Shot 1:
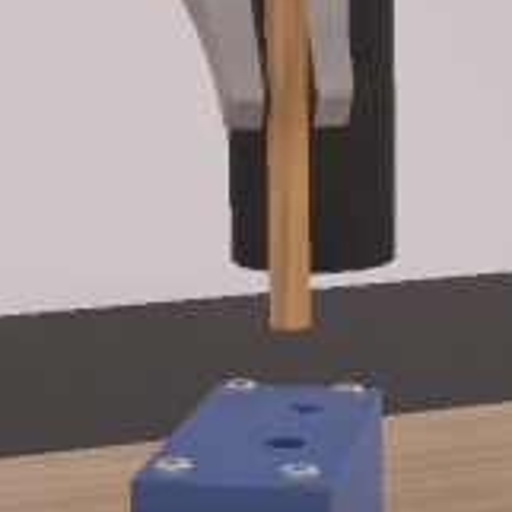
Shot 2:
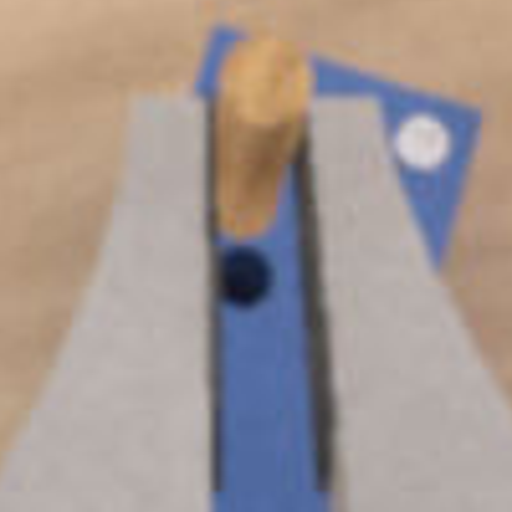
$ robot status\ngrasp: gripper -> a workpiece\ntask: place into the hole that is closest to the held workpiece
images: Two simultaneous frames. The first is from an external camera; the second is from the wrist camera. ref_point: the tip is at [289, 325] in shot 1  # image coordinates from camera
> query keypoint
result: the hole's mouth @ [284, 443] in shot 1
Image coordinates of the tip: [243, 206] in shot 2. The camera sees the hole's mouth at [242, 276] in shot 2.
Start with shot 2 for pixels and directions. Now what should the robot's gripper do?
Move the workpiece 4.3 mm toward the bottom of the picture. Then slide it straight in.
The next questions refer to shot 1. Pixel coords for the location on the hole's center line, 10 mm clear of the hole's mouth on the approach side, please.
[283, 382]
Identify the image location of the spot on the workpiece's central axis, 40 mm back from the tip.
[287, 66]
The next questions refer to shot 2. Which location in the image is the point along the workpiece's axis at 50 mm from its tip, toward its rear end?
[261, 106]
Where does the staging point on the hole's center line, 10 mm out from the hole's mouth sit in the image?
[245, 265]
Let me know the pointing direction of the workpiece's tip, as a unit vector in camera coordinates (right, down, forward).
[0.02, 0.35, 0.94]
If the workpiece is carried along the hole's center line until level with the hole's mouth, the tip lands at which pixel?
[237, 234]
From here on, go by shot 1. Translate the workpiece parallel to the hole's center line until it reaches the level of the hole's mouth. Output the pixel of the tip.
[291, 450]
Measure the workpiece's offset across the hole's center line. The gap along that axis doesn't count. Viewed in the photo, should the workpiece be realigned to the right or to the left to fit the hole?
Left
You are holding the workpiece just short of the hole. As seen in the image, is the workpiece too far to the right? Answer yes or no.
Yes
